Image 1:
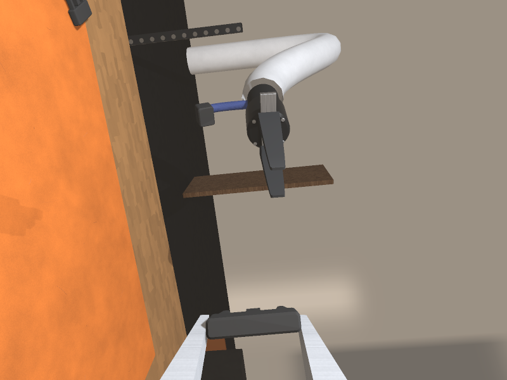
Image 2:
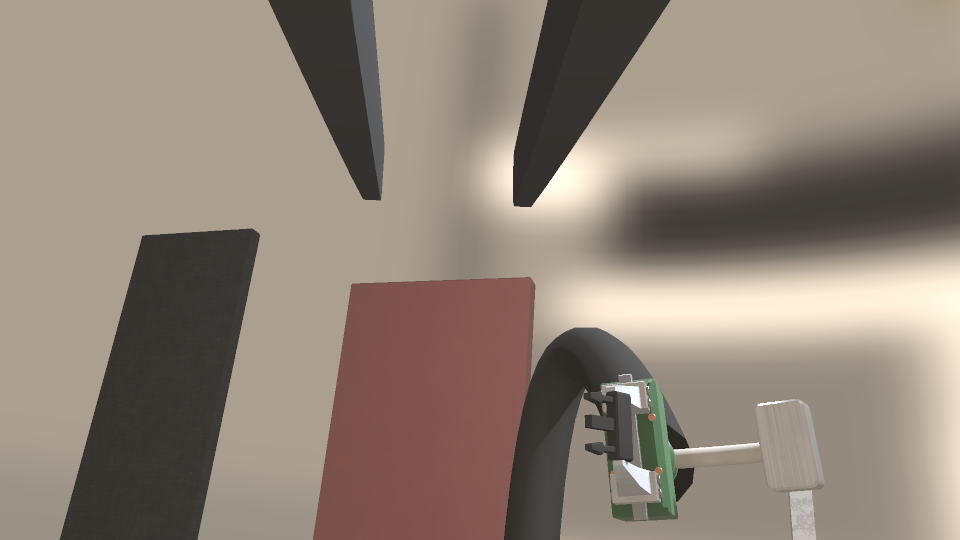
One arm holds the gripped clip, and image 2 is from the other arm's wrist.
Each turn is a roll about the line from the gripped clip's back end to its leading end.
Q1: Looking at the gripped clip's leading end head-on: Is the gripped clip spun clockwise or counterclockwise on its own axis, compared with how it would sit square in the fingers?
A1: clockwise

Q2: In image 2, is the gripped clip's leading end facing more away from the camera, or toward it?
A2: toward

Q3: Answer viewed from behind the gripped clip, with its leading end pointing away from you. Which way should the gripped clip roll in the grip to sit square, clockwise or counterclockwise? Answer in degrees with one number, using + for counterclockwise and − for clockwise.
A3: -5
